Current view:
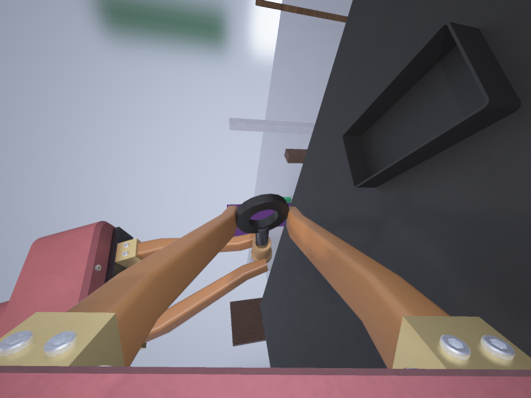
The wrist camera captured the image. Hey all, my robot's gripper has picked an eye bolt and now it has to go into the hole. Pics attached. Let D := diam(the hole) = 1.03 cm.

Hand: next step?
It's lined up and straight, so guide it straight in.

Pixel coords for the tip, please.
[262, 240]

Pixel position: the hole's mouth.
[261, 242]

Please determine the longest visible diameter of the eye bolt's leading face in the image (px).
12

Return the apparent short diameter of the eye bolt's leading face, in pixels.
11

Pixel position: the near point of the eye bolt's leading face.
[261, 246]

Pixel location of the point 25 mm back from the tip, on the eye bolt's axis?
[262, 223]

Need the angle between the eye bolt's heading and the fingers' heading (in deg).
52

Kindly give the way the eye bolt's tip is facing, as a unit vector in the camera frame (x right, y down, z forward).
[-0.02, 0.61, 0.79]

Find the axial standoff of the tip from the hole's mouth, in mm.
4

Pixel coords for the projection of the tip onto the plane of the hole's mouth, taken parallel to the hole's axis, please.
[261, 242]
